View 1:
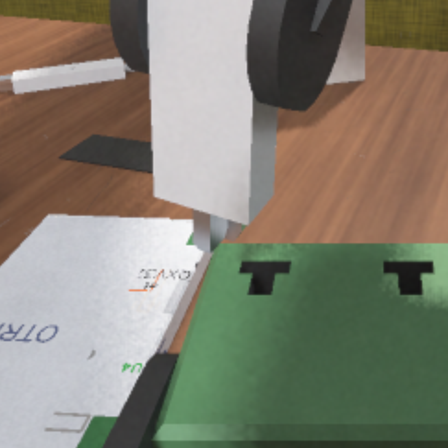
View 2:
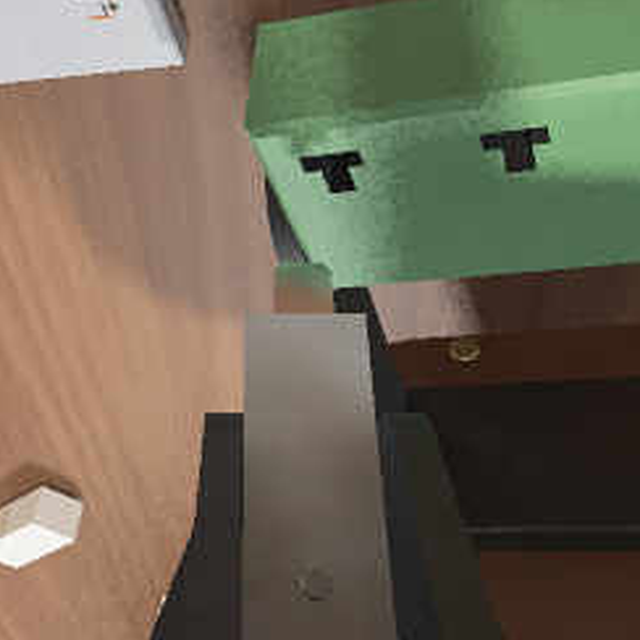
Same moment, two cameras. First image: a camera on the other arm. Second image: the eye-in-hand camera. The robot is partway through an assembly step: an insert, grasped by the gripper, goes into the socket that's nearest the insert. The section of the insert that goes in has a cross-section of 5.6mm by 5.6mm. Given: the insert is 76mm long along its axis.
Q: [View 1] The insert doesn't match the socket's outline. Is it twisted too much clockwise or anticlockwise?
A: clockwise

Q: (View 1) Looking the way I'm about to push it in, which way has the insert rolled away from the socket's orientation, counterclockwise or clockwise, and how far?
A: Clockwise, 18.6°.

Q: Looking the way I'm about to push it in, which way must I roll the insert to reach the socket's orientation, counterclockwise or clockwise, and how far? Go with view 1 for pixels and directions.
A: Counterclockwise, 18.6°.

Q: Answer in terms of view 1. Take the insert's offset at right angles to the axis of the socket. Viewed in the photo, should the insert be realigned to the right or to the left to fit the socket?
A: Right

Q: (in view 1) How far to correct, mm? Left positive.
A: -5.3 mm

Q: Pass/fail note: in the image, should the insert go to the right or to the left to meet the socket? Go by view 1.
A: To the right

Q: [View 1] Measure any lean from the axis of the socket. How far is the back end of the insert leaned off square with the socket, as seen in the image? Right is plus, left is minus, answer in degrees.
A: 5.1°

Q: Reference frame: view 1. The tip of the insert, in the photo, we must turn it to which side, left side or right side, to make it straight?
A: right

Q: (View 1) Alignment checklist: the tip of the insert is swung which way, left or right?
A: left

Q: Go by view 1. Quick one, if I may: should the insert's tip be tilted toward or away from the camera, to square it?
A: Toward

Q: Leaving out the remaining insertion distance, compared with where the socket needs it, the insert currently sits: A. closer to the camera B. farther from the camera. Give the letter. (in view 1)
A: A

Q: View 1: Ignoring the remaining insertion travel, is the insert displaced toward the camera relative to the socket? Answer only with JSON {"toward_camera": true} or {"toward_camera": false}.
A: {"toward_camera": true}
